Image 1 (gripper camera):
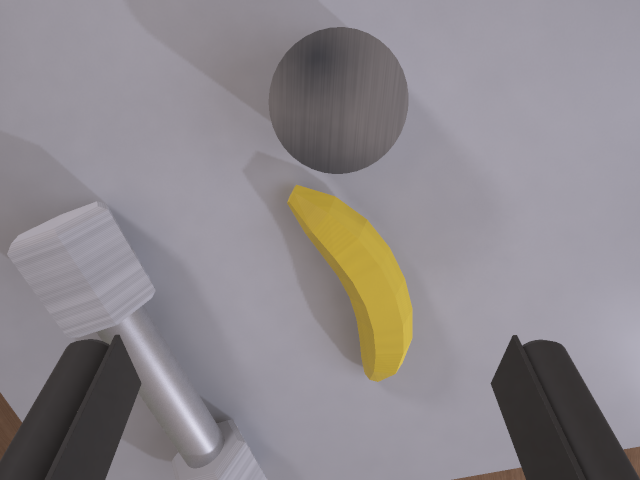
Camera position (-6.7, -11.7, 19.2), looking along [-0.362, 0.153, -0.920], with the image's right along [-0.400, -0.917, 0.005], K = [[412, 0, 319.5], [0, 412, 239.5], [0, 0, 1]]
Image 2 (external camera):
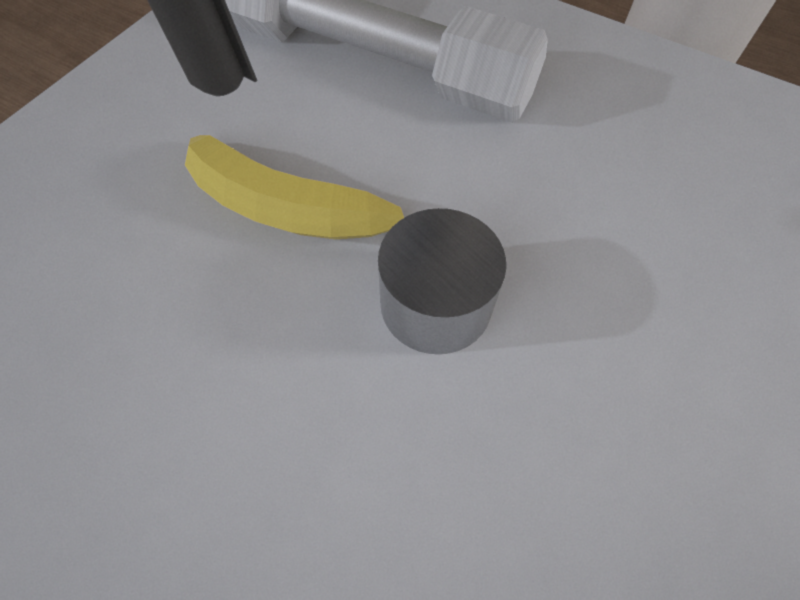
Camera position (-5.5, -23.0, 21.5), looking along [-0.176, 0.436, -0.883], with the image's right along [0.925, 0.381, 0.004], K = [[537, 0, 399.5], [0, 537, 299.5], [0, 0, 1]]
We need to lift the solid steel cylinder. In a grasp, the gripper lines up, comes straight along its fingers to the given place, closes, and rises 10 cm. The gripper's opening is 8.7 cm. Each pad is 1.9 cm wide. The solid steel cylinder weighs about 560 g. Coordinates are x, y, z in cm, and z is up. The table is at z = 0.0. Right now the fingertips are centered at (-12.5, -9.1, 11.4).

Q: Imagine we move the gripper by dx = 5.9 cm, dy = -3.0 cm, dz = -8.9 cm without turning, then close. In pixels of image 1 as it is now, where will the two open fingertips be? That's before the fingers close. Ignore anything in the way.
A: (211, 58) and (445, 59)

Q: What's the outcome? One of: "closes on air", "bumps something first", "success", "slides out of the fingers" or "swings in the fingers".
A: success
